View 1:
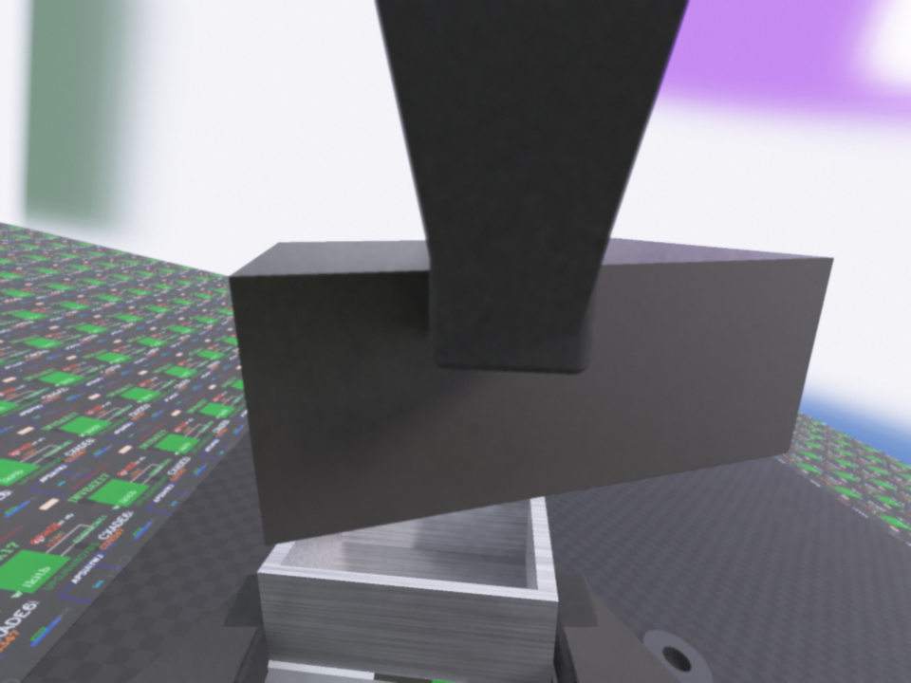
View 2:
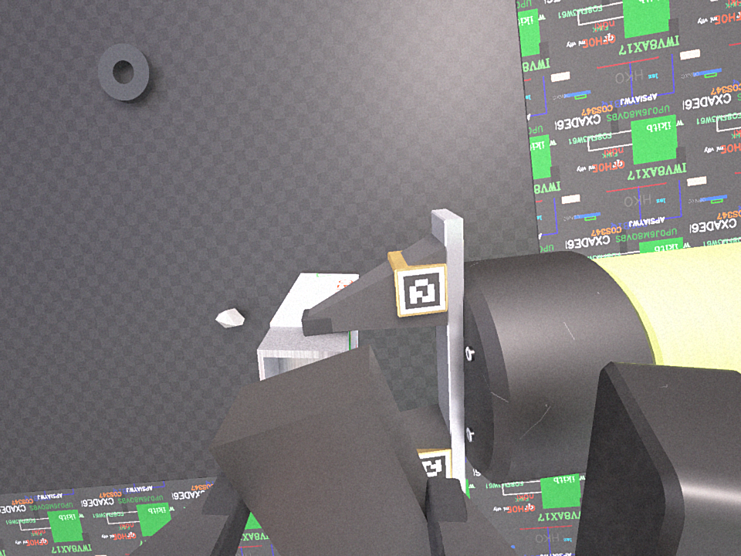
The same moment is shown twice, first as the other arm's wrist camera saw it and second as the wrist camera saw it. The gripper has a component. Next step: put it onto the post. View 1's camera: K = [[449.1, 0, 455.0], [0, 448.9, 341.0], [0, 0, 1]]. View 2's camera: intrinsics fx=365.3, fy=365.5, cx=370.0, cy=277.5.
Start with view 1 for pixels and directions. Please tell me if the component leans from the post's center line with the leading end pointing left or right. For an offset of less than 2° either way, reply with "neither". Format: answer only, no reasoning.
neither
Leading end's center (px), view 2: [344, 441]
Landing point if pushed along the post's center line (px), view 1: [492, 608]
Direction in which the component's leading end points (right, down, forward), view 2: [0.00, -0.34, 0.94]
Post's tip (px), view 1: [420, 522]
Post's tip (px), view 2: [303, 407]
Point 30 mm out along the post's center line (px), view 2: [283, 479]
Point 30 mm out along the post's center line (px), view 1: [418, 364]
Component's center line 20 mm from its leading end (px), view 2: [337, 513]
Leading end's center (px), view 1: [500, 414]
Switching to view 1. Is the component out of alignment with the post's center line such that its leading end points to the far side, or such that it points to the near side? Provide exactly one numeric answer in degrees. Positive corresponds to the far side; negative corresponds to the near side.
1
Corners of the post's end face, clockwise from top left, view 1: [329, 470], [542, 485], [558, 601], [257, 572]
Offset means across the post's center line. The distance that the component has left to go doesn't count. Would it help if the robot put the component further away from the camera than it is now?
Yes
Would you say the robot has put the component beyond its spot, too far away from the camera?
No
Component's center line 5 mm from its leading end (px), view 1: [501, 376]
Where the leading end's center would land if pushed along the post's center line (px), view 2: [351, 375]
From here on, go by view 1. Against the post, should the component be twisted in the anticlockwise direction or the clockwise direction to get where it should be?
clockwise
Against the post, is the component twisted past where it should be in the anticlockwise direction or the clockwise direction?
anticlockwise
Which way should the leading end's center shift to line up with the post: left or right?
Left
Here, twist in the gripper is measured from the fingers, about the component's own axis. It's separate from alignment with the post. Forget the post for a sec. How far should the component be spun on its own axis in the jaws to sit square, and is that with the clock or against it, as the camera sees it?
22 degrees with the clock
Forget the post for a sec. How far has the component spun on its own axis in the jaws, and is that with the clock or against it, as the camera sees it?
22 degrees against the clock
